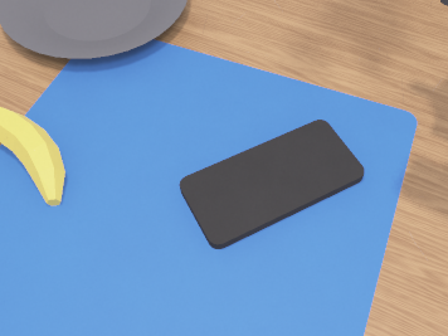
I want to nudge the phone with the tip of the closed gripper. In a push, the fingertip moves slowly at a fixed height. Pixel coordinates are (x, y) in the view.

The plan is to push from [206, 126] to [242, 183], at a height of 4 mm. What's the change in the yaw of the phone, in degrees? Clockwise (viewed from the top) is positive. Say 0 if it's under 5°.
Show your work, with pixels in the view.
In the view, it goes mostly down.
The center of mass is at [273, 179].
The push's line passes left of the center of mass.
Pushing down, left of the center of mass, turns it counterclockwise.
Answer: -22
